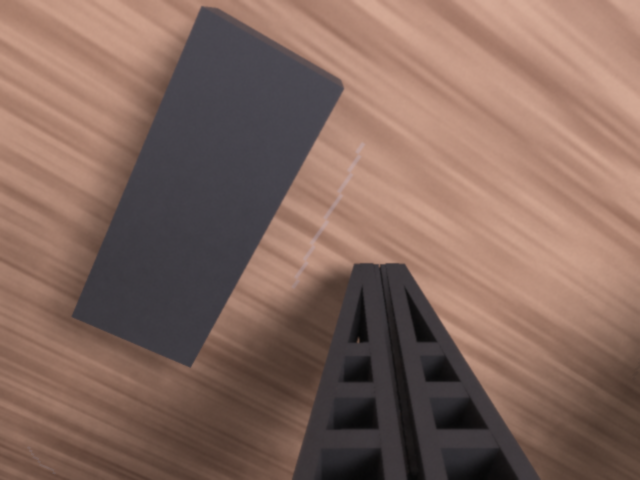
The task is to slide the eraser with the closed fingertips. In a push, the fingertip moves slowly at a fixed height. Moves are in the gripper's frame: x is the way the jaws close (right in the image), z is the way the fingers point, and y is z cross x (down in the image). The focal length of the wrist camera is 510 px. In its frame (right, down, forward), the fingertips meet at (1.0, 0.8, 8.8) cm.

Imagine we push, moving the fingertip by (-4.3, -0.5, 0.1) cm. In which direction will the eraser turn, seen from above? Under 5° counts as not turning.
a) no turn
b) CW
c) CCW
b

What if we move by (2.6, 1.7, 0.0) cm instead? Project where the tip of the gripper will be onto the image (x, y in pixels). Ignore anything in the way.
(505, 351)
